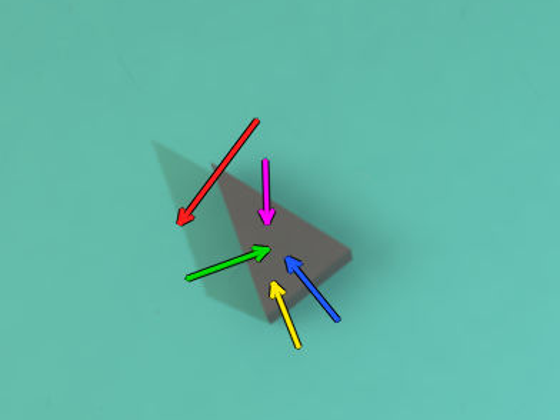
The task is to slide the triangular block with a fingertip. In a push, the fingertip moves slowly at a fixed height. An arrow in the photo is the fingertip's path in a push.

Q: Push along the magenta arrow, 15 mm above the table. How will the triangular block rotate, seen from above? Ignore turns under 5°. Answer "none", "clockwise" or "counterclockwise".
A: counterclockwise
